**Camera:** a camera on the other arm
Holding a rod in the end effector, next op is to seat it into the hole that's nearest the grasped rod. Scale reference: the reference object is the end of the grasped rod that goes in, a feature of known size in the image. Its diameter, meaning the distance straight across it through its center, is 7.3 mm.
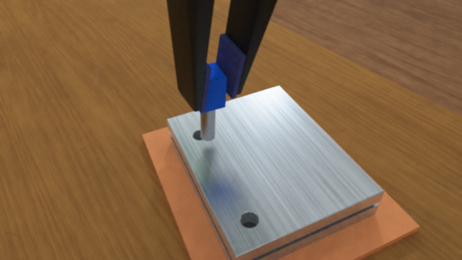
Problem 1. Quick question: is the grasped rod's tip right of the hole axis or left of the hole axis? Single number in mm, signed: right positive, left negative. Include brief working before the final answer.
Tip at (207, 135), hole at (200, 134)
Gap along the axis ≈ 5.5 mm
Pushed straight in, it lands at (208, 143)
Its miss has a component of 7.5 px right
Scale that way ≈ 1.92 px/mm
Offset = 7.5 / 1.92 = 3.9 mm
Final answer: 3.9

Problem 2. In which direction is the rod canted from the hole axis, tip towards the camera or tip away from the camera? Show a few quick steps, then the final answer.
Tip at (207, 135)
20 mm back along its center line: (208, 105)
If it were straight, that would be at (204, 104)
The difference has a component of 1.5 px towards the camera
At about 1.31 px/mm, that's 1.5 / 1.31 = 1.1 mm
Its top leans asin(1.1 / 20) = 3° that way, so its tip points away from the camera
Final answer: Away

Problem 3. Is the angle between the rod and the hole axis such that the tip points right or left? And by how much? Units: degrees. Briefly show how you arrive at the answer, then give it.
Tip at (207, 135)
20 mm back along its center line: (208, 105)
If it were straight, that would be at (204, 104)
The difference has a component of 3.1 px right
At about 2.15 px/mm, that's 3.1 / 2.15 = 1.4 mm
Its top leans asin(1.4 / 20) = 4° that way, so its tip points left
Final answer: Left, 4°

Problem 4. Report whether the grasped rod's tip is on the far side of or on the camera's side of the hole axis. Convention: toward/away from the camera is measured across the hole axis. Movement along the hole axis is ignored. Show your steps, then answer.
Tip at (207, 135), hole at (200, 134)
Gap along the axis ≈ 5.5 mm
Pushed straight in, it lands at (208, 143)
Its miss has a component of 9.7 px towards the camera
Scale that way ≈ 1.31 px/mm
Offset = 9.7 / 1.31 = 7.4 mm
Final answer: Camera's side

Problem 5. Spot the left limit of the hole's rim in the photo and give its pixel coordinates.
(192, 135)

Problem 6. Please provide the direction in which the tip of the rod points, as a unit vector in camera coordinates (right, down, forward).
[-0.05, 0.71, 0.70]
